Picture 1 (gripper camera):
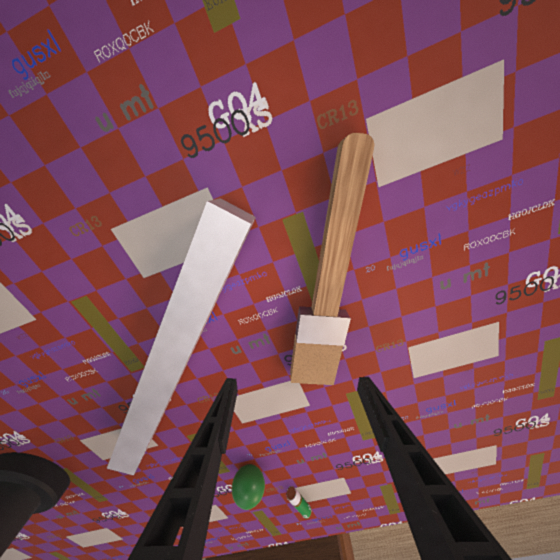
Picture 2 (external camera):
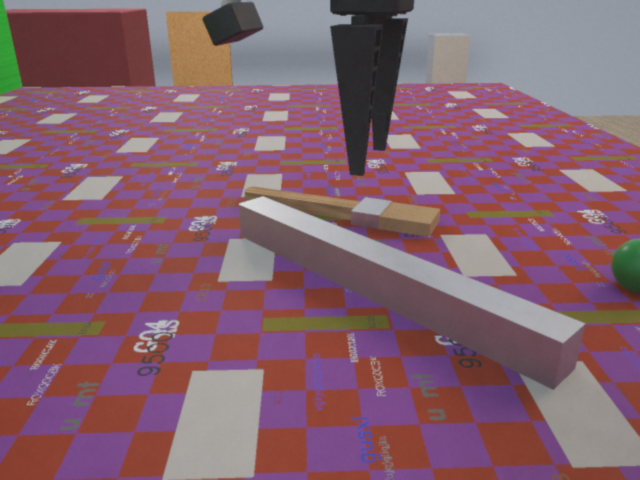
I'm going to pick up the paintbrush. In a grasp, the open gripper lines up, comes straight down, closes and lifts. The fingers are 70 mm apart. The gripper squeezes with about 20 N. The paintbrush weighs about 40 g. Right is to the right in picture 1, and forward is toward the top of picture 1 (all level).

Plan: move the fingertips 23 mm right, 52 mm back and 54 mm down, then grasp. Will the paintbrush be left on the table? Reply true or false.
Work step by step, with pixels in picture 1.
Open fingertips: (277, 377) and (354, 376)
Their height above the table: 8 mm
Way in: clear.
The fingers overlap it by 4 mm from their tips.
Width at the pads: 38 mm
Once gripped, the pads press on it head-on.
Weight: about 40 g
Center of mass: (325, 304), 75 mm horizontally from the middle of where it's gripped
The pads can hold that.
Answer: false

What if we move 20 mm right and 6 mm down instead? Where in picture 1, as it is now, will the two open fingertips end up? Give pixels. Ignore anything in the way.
(272, 375) and (387, 374)

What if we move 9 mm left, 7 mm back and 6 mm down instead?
(225, 385) and (339, 384)

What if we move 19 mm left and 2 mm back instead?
(205, 386) and (325, 385)

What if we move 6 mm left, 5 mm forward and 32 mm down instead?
(236, 342) and (335, 341)

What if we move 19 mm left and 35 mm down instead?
(219, 344) and (315, 343)

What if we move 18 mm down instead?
(242, 361) and (348, 360)

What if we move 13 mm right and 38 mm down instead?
(264, 341) and (358, 340)

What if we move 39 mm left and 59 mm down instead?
(202, 325) and (286, 324)
